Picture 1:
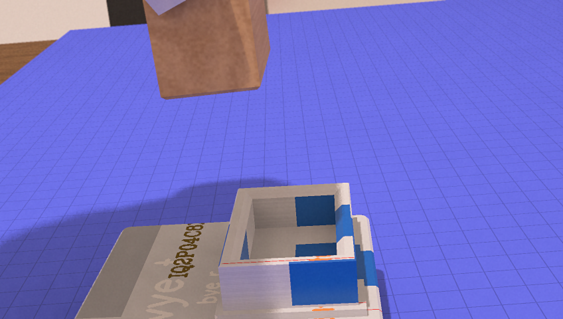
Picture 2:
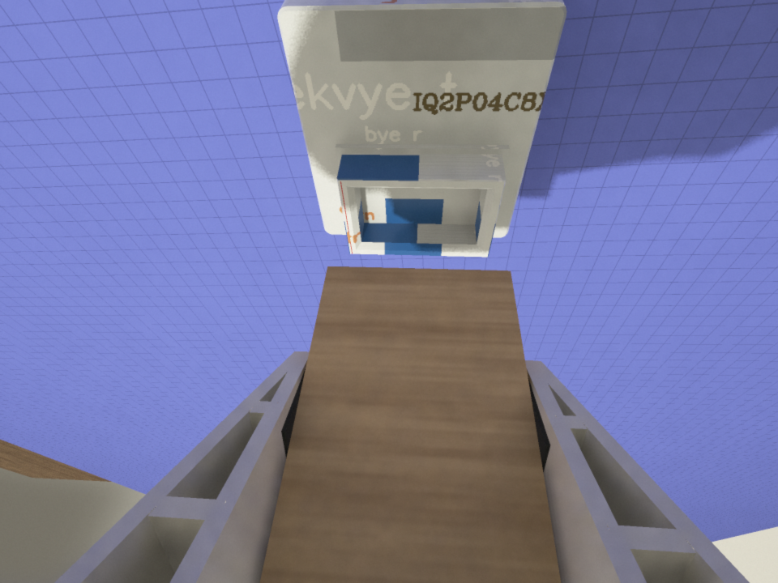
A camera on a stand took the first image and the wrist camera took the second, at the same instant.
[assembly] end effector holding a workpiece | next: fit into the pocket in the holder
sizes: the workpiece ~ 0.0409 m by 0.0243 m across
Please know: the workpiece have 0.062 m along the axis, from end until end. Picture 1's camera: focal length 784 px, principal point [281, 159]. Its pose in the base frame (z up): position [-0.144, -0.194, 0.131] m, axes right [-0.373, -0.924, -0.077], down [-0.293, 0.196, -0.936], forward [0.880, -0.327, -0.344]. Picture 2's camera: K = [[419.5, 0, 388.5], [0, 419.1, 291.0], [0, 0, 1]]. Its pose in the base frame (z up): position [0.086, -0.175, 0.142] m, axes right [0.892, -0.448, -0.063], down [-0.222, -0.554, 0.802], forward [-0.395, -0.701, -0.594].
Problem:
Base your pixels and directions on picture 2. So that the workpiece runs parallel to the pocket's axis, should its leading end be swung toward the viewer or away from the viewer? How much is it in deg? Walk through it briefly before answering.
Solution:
Leading end at [416, 298]
50 mm back along its center line: [410, 526]
If it were straight, that would be at [410, 528]
The difference has a component of 2.0 px toward the viewer
At about 0.83 px/mm, that's 2.0 / 0.83 = 2.4 mm
Its tail end leans asin(2.4 / 50) = 3° that way, so its leading end points away from the viewer
So: Toward, 3°
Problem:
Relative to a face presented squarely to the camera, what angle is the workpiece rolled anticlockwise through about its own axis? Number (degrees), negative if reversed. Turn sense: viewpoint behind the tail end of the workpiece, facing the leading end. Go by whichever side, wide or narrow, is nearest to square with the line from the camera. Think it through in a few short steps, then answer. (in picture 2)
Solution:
Across its leading end, its midline runs from [339, 296] to [496, 301]
Square to the camera, that would run from [339, 296] to [496, 301]
So it's rolled about 0°
So: 0
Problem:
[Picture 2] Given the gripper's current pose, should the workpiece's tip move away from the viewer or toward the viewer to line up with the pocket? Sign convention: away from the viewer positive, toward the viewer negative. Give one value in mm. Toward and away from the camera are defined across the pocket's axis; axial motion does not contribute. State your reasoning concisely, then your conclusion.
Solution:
Picture 2: leading end at [416, 298], pocket at [419, 221]
Picture 1: leading end at [220, 74], pocket at [290, 219]
Let g be the gap along the axis, d the offset away from picture 2's camera, and s the offset to the right in picture 2
s ≈ 0.0 mm
In picture 2 it looks 18.8 mm out along the axis: 0.69 g + 0.72 d = 18.8
In picture 1 it looks -15.2 mm across the axis (right is positive): 1.0 d + 0.07 s = -15.2
Solving: g = 43.1 mm, d = -15.2 mm
So: 15.2
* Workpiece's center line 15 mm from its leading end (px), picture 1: [212, 18]
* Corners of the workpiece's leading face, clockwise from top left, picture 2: [333, 266], [504, 270], [489, 327], [344, 322]
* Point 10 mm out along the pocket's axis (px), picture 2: [418, 243]
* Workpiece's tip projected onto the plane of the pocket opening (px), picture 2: [420, 185]
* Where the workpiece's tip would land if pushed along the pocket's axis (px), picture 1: [236, 222]
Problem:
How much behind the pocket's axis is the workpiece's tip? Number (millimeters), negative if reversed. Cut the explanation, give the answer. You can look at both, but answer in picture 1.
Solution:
1.7
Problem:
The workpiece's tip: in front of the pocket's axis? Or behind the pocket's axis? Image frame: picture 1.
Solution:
Behind
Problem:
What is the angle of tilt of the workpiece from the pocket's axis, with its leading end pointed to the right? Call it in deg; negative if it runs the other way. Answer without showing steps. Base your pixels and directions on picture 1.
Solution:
3
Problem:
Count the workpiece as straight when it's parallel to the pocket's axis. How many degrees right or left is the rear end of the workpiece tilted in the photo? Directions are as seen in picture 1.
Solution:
3° left.
